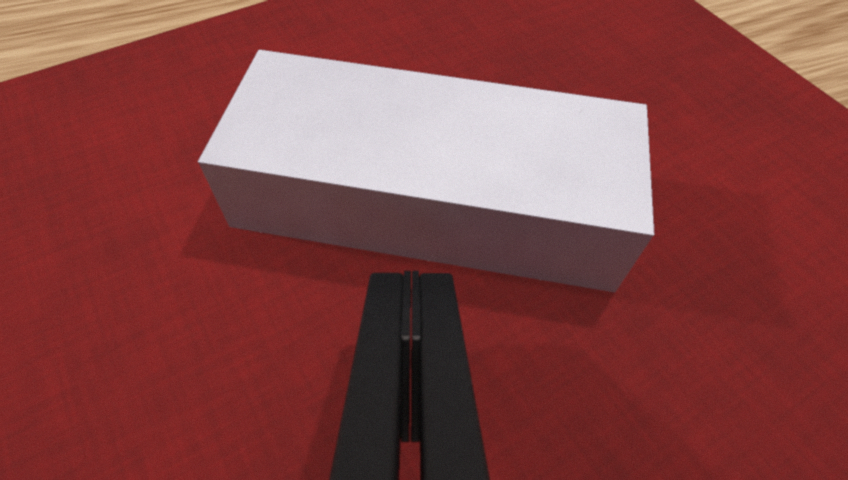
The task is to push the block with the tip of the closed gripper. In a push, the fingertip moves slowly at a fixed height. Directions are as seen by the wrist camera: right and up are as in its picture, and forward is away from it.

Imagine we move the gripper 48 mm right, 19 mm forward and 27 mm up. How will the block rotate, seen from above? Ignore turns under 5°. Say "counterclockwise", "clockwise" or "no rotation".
counterclockwise

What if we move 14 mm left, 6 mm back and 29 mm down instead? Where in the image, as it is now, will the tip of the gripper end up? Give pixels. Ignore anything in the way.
(347, 444)

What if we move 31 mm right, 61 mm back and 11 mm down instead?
(648, 465)
